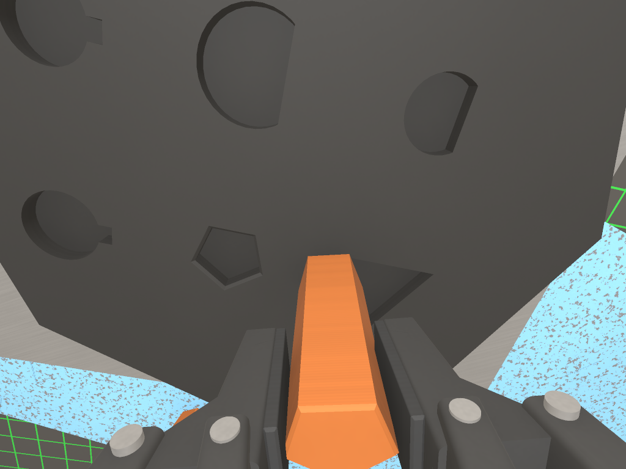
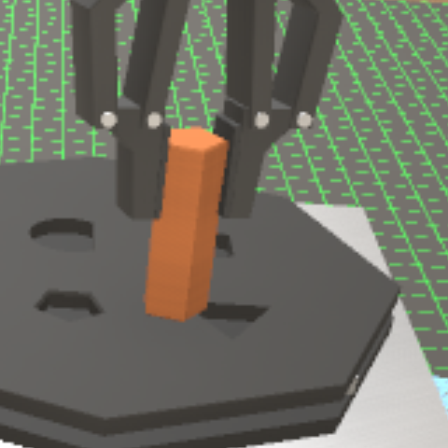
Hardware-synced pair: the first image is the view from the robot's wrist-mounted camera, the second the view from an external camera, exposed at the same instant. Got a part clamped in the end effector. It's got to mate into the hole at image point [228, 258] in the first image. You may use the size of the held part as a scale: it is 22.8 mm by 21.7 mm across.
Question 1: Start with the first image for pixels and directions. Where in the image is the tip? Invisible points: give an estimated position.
(329, 278)
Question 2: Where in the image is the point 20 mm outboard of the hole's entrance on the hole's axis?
(213, 289)
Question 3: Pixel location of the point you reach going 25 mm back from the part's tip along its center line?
(332, 323)
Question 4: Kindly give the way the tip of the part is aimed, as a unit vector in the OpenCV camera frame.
[0.02, -0.40, 0.91]
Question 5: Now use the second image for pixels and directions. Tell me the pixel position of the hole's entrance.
(69, 304)
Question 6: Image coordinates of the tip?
(172, 307)
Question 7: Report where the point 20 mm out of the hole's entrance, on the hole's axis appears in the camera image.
(74, 252)
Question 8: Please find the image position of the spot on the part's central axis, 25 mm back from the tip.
(180, 241)
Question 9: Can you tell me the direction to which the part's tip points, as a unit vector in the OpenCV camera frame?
[-0.03, 0.82, 0.57]
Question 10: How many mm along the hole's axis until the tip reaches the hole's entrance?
1 mm
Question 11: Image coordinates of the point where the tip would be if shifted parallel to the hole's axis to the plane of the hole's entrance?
(171, 311)
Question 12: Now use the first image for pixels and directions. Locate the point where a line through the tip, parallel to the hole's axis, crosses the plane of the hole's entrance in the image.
(329, 276)
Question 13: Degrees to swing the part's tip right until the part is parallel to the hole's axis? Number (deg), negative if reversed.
-1.2
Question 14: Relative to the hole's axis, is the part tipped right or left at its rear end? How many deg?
1.2 degrees left
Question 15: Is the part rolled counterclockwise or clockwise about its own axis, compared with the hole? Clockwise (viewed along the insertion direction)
counterclockwise
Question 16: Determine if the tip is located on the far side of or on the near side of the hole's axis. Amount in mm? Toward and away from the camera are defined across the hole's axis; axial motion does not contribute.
0 mm
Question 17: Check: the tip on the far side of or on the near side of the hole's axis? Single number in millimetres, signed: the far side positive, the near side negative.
0
